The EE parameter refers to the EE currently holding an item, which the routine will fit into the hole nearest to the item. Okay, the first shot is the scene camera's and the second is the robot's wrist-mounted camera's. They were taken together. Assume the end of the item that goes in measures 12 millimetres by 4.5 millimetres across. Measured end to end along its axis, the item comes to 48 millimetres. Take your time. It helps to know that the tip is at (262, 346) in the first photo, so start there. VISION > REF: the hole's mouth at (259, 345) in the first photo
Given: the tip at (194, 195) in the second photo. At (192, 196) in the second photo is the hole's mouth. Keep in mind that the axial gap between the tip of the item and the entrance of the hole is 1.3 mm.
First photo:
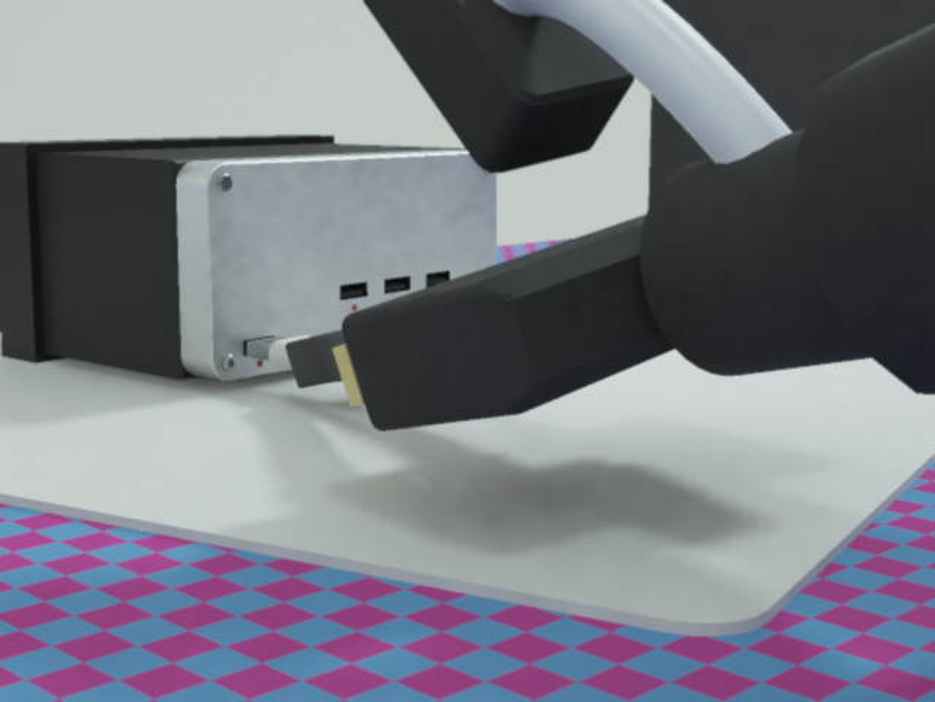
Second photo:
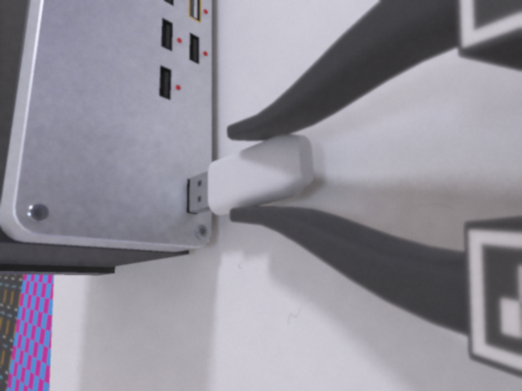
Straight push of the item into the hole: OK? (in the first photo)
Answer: Yes. It's lined up and straight, so slide it straight in.

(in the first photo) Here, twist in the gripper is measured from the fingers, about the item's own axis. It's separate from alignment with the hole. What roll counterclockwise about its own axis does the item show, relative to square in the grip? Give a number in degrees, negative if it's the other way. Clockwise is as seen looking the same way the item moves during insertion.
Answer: -11
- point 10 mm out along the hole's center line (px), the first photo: (282, 349)
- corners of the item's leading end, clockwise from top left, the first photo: (246, 341), (277, 336), (277, 351), (246, 356)
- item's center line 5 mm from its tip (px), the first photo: (274, 348)
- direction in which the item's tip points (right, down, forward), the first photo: [-0.76, -0.12, 0.63]
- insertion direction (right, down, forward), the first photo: [-0.76, -0.11, 0.63]
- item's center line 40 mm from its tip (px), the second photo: (282, 166)
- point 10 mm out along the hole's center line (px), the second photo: (210, 190)
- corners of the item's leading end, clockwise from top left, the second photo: (189, 177), (200, 180), (199, 213), (189, 211)
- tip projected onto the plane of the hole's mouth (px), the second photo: (192, 196)
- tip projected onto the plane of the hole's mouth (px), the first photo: (259, 345)
